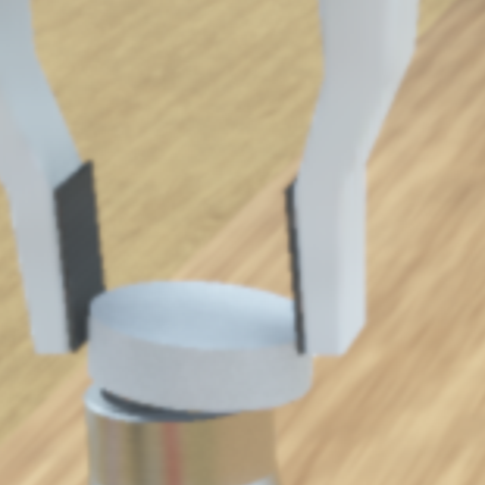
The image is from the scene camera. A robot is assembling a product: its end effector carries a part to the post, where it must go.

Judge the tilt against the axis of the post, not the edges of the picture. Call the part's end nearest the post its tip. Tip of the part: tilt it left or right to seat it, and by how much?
Right by 7°

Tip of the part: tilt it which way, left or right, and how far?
7° to the right

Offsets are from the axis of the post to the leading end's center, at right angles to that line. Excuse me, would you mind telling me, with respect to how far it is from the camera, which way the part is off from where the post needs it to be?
Too near the camera

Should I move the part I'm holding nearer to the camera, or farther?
I should move it farther.
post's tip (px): (178, 388)
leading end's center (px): (199, 376)
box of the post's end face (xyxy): [86, 359, 269, 417]
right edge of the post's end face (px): (269, 383)
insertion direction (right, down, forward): [0.00, 0.94, 0.34]
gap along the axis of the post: 3 mm
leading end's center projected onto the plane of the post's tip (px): (200, 392)
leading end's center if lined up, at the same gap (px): (177, 372)
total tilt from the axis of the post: 7°
